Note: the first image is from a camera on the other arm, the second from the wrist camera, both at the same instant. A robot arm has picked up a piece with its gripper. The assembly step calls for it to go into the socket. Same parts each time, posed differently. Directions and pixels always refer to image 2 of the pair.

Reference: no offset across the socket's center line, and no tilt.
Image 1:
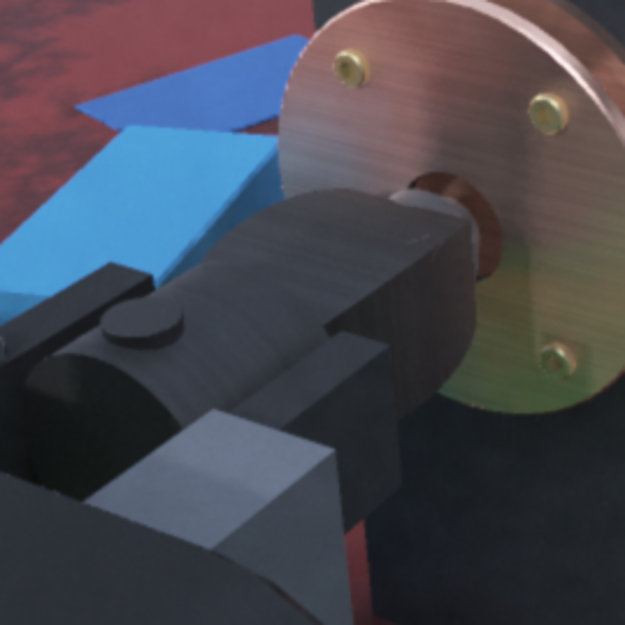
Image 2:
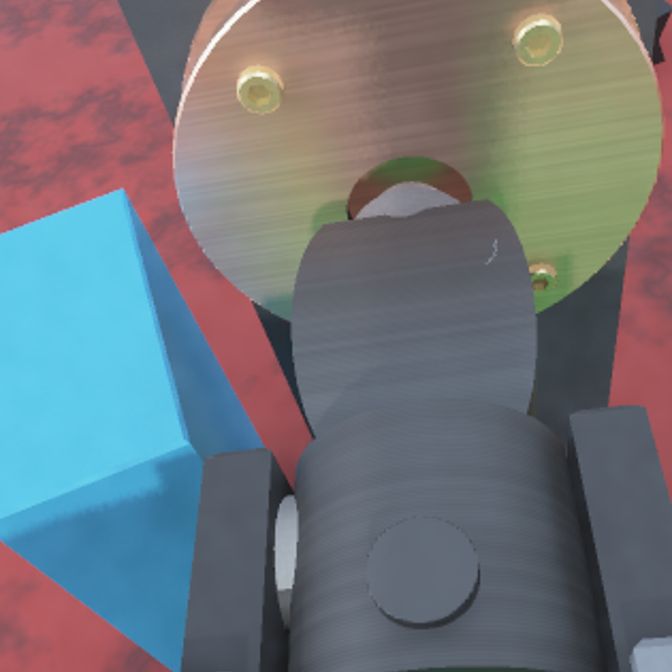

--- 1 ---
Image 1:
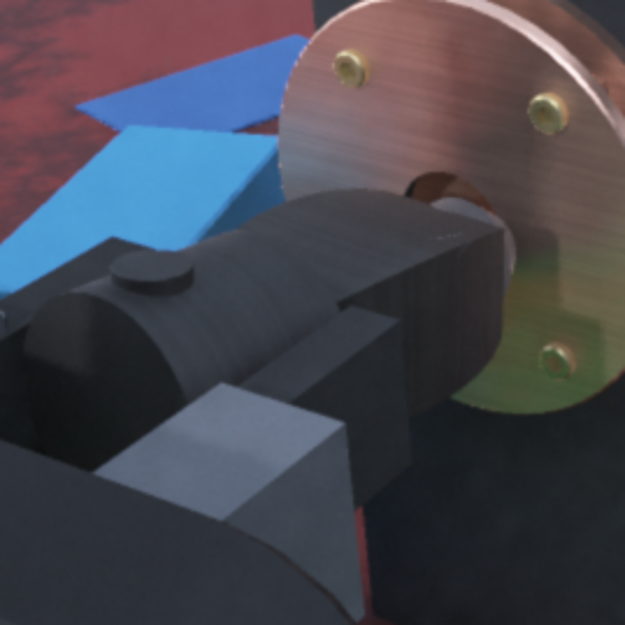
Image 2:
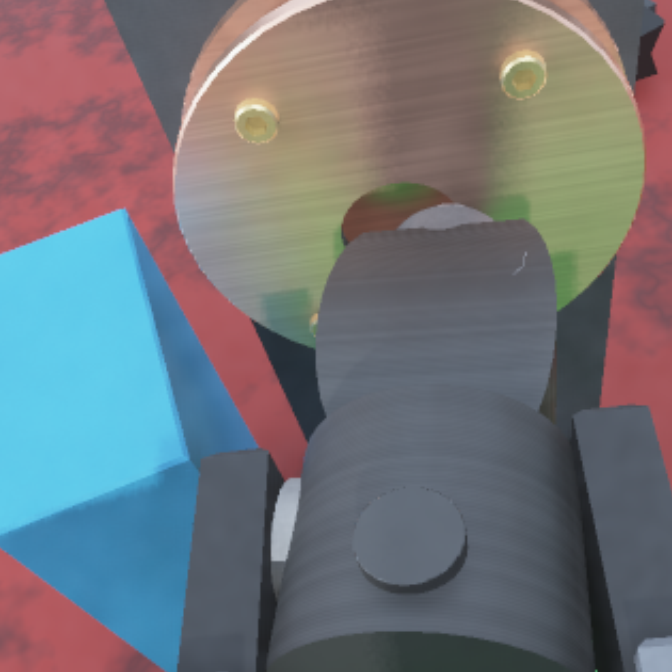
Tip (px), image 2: (450, 232)
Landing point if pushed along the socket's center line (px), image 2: (450, 228)
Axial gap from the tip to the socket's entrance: 1 mm

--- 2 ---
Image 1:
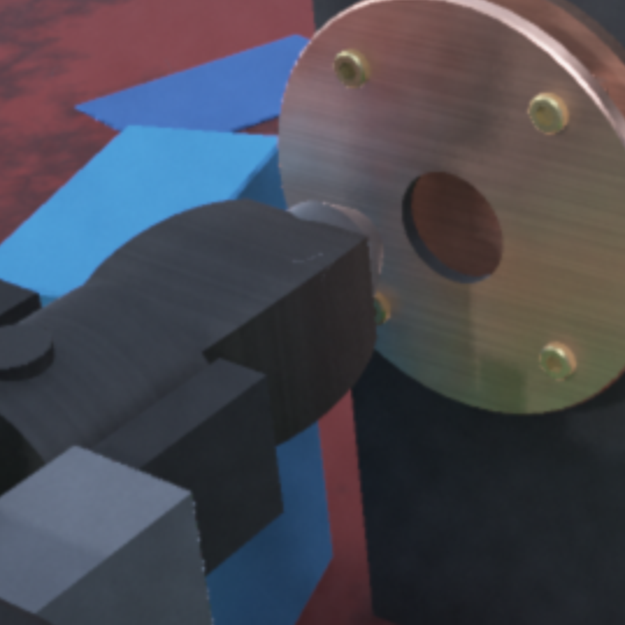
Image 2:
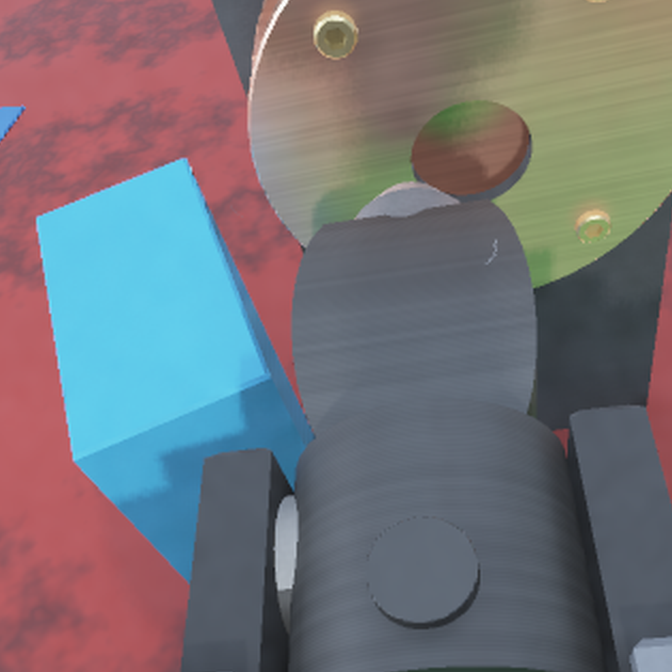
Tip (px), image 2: (409, 210)
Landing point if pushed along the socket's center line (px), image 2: (405, 167)
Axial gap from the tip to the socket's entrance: 10 mm

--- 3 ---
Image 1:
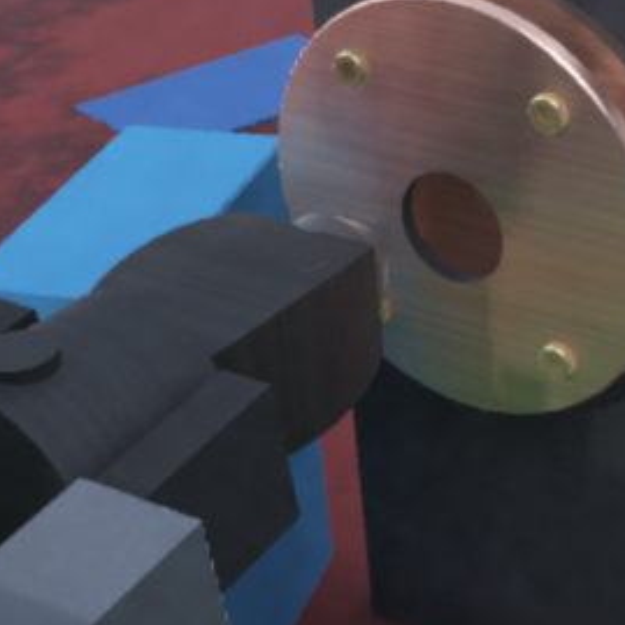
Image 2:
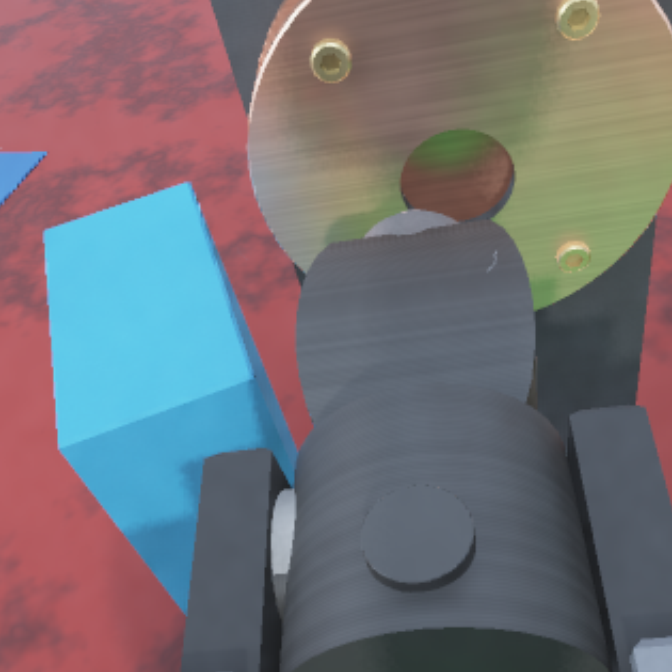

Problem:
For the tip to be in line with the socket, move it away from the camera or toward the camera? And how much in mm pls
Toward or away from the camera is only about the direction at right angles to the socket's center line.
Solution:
0 mm
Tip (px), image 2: (414, 238)
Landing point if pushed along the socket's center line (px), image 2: (411, 190)
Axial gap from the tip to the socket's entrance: 13 mm
